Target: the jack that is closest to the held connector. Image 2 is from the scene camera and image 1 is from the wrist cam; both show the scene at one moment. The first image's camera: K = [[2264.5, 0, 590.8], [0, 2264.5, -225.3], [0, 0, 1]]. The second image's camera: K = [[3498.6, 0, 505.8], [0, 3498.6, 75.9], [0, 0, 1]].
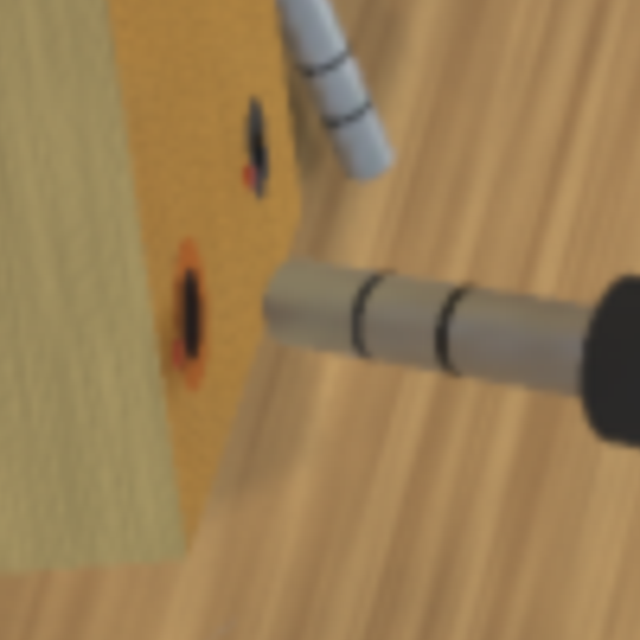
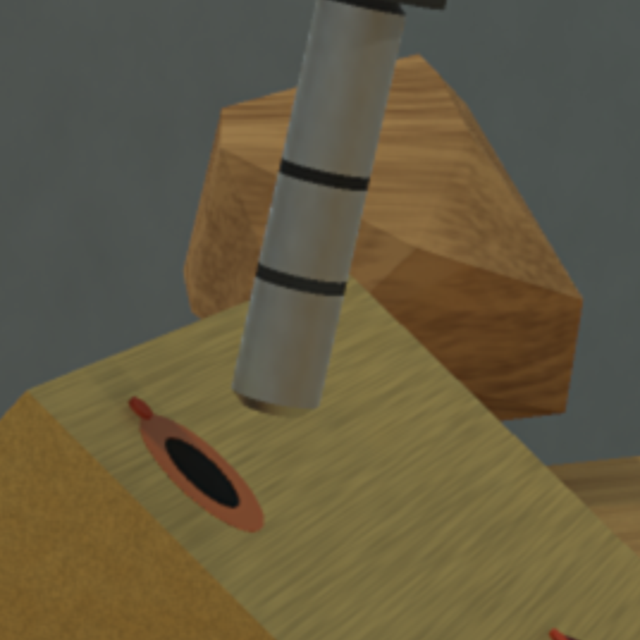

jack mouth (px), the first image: (191, 314)
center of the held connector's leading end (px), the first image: (281, 299)
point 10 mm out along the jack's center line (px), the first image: (323, 303)
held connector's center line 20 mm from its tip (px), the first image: (502, 337)
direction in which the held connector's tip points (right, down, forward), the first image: [-0.85, -0.01, 0.53]
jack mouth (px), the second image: (202, 472)
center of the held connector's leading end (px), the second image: (272, 409)
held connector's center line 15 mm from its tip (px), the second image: (318, 201)
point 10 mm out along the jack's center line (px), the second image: (295, 372)
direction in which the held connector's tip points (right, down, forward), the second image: [-0.22, 0.97, 0.07]
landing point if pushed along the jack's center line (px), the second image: (208, 477)
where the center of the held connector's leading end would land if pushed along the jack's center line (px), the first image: (191, 306)
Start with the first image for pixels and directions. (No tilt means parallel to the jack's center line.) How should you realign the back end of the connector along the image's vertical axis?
Tilt it up
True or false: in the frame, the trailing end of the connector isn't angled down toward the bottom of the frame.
False
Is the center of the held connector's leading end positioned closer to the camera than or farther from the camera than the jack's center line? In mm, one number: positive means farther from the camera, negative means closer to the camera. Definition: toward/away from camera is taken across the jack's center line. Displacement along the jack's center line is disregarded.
+0.4
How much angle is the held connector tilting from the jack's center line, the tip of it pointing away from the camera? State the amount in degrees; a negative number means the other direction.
+29
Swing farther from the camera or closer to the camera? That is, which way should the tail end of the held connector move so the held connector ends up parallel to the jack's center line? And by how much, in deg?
29 degrees farther
